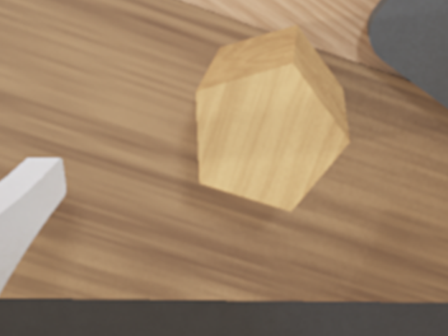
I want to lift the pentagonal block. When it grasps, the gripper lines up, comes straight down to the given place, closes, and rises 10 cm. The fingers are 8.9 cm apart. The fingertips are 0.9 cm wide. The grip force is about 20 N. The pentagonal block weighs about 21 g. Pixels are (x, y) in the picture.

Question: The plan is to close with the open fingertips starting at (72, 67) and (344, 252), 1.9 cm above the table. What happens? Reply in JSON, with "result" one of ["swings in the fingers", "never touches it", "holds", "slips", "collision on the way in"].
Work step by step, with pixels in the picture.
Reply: Way in: clear.
The fingers overlap it by 2.1 cm from their tips.
They meet a corner or a slope.
That's too steep for friction to hold.
Answer: {"result": "slips"}
